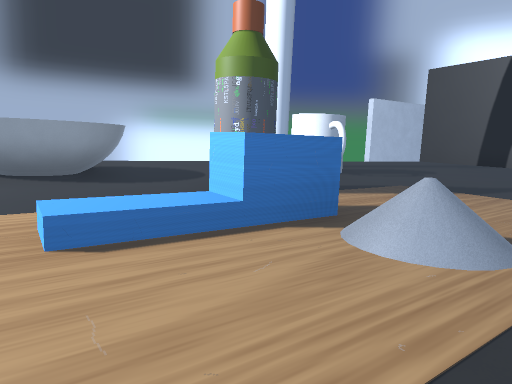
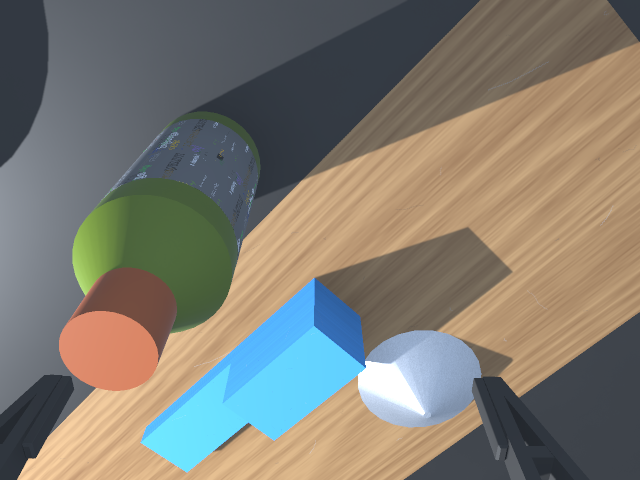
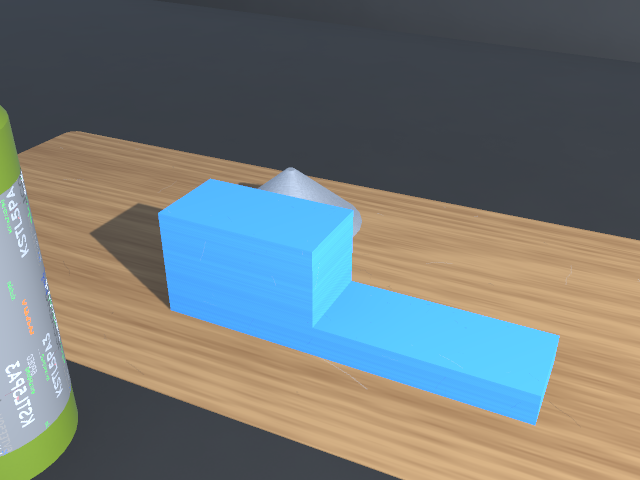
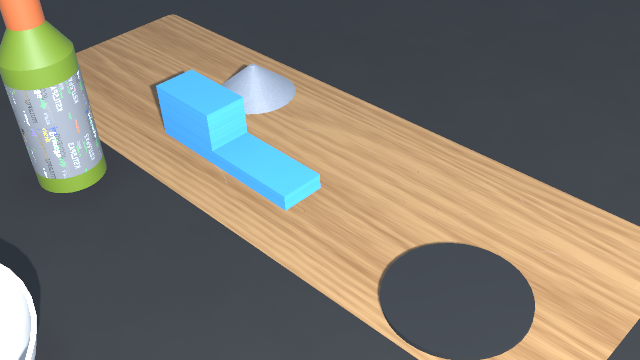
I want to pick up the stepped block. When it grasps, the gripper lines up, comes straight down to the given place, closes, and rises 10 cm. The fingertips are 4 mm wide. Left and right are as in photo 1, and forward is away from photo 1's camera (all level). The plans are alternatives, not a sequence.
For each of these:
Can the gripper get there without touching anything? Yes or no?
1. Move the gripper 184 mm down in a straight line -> No
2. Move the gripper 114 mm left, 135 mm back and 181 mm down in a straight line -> No
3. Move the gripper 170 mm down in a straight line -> No
